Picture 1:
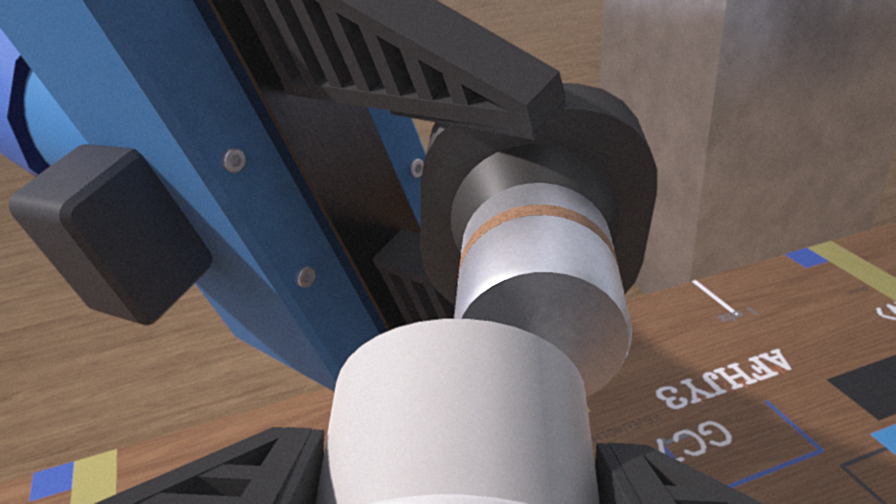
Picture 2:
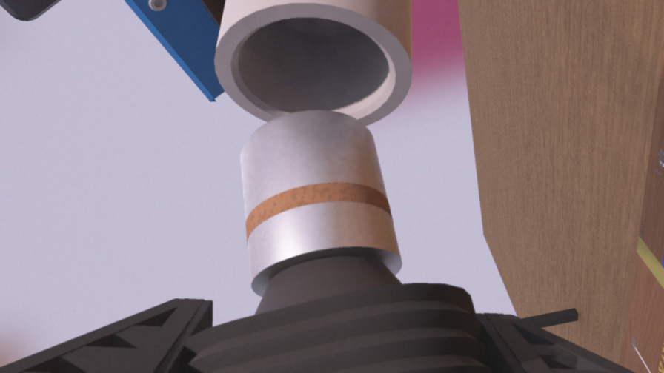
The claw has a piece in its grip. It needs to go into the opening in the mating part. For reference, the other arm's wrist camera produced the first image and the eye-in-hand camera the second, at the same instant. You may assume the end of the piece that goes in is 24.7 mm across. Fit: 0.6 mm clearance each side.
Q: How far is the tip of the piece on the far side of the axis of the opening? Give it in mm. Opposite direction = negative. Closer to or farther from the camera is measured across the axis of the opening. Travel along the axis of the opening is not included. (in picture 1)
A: -3

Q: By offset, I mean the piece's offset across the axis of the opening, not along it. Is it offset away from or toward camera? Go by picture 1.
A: Toward

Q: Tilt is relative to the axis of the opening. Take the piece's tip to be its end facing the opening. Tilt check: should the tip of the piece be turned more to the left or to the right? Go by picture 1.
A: right

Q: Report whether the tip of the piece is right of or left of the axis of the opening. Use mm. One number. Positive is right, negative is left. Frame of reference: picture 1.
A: 11

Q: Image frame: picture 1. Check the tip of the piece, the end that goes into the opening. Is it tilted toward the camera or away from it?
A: Toward the camera
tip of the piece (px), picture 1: [541, 343]
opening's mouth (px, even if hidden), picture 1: [460, 401]
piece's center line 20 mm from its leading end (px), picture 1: [537, 266]
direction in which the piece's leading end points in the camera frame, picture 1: [-0.07, 0.53, -0.85]
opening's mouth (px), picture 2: [313, 78]
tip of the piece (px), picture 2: [307, 149]
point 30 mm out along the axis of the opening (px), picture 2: [298, 241]
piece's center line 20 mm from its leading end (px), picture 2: [323, 249]
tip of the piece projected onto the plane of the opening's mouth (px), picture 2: [310, 118]
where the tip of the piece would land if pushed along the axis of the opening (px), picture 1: [545, 385]
